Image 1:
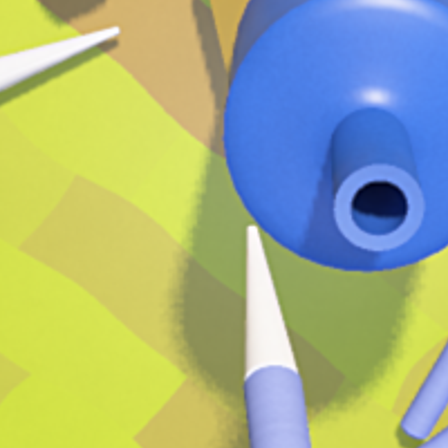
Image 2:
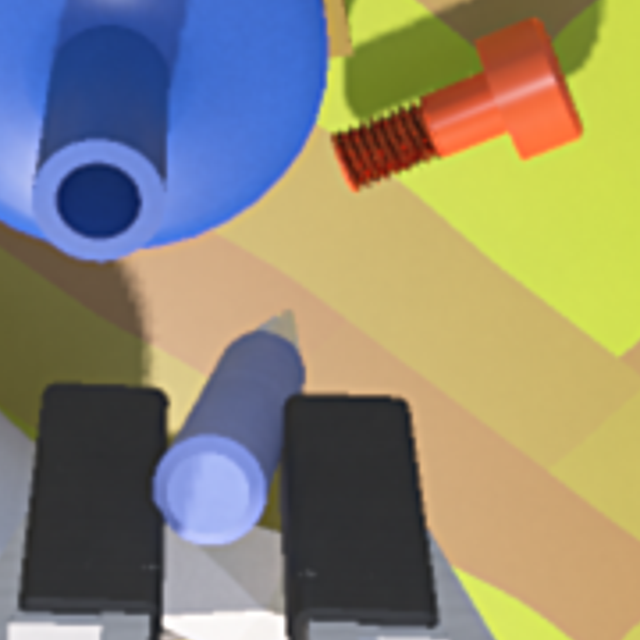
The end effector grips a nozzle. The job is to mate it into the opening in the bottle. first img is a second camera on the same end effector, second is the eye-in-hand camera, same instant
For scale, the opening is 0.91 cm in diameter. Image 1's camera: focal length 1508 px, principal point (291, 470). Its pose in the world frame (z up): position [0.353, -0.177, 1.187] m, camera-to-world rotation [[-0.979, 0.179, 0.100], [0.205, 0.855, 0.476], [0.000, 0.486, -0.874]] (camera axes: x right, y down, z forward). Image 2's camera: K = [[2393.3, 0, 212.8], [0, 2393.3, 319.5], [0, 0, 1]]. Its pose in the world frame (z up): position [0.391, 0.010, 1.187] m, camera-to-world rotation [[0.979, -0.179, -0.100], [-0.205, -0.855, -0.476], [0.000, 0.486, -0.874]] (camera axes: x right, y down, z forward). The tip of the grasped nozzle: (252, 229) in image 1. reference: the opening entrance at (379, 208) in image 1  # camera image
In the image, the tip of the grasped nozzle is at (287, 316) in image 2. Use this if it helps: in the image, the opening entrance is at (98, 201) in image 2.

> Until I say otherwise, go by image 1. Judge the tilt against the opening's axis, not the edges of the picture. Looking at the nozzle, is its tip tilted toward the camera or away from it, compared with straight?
toward

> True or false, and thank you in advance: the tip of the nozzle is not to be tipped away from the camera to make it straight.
False

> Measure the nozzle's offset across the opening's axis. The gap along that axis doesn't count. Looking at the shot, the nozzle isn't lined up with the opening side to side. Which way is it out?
Left

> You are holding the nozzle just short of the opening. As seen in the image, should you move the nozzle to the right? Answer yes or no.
Yes

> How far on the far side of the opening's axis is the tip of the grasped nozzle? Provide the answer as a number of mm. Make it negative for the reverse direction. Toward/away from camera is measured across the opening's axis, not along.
-4.4

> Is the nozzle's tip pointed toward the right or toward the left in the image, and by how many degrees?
Toward the left, 5°

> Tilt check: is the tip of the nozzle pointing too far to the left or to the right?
left

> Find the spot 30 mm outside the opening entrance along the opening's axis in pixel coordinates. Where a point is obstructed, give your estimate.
(390, 280)

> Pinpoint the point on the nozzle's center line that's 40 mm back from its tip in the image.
(278, 432)

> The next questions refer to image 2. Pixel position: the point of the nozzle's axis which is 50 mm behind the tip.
(242, 417)

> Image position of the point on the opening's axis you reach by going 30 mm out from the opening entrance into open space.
(85, 342)

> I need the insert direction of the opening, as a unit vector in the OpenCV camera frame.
[0.00, -0.49, 0.87]

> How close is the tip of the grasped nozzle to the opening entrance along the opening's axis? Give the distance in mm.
18.9 mm

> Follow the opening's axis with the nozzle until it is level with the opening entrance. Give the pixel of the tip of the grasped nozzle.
(282, 229)

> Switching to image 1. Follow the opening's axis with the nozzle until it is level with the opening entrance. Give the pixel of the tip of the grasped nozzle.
(254, 187)

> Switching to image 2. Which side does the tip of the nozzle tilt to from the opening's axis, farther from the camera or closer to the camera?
Farther
